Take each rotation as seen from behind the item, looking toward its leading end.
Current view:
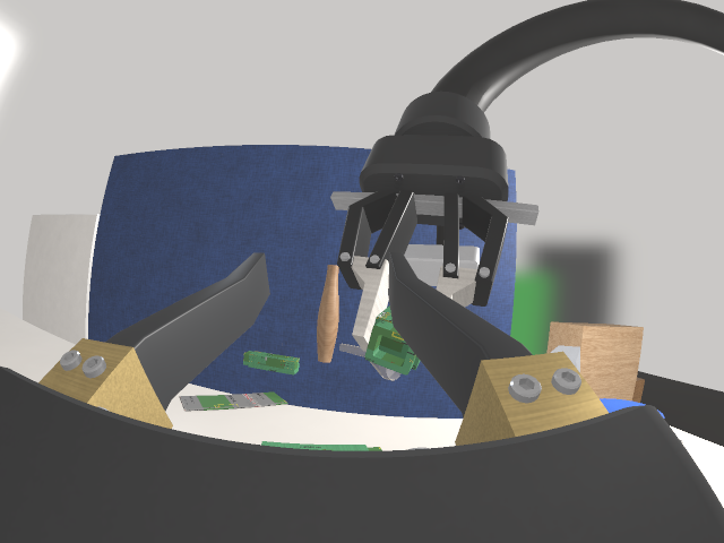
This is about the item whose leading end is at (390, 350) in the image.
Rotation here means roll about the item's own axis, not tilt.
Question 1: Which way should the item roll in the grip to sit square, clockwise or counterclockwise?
Clockwise
